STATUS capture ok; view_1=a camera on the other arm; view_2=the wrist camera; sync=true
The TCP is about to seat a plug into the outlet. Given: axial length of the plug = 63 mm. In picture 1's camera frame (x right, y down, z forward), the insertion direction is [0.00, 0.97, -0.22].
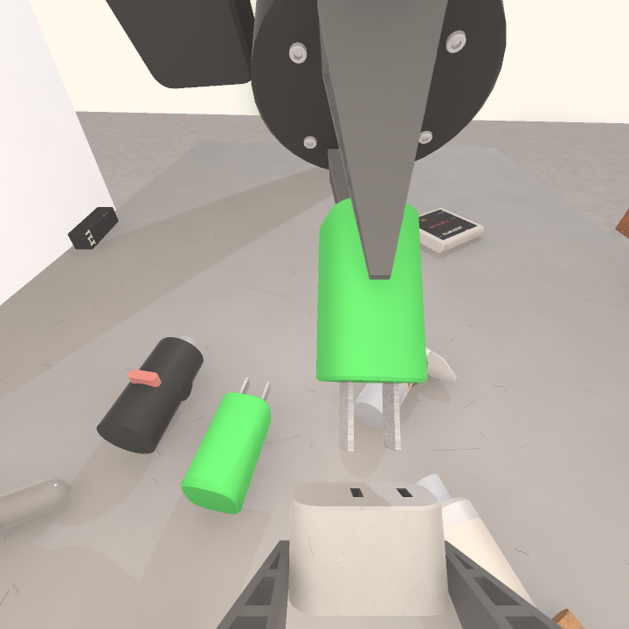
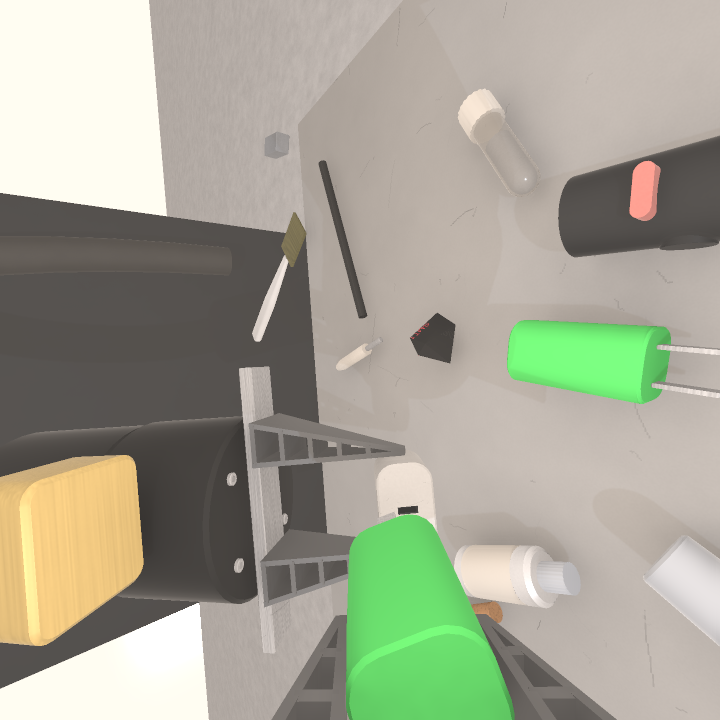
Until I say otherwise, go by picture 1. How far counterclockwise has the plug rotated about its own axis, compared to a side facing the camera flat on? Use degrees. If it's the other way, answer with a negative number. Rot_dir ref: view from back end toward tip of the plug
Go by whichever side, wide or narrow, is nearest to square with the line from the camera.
25
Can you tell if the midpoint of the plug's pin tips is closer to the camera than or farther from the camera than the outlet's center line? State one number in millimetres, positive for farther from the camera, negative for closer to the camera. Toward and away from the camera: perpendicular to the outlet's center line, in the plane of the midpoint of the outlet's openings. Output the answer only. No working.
-7.6
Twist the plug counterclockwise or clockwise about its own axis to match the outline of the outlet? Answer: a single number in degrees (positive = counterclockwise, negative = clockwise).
-16
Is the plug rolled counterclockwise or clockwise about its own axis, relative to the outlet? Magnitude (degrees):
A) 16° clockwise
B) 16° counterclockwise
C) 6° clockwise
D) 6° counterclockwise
B
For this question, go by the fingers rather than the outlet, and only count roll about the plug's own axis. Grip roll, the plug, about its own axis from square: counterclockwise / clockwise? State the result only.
counterclockwise
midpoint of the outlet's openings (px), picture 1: (380, 492)
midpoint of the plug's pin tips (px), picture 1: (369, 449)
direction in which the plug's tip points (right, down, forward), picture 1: [-0.02, 0.97, -0.23]
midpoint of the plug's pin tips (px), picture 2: (392, 533)
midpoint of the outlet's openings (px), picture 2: (409, 527)
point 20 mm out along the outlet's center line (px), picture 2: (418, 554)
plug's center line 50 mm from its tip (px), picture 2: (417, 649)
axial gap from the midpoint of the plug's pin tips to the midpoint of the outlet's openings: 11.9 mm
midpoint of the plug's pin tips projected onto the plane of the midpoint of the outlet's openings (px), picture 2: (389, 519)
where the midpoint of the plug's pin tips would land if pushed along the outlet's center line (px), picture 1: (371, 501)
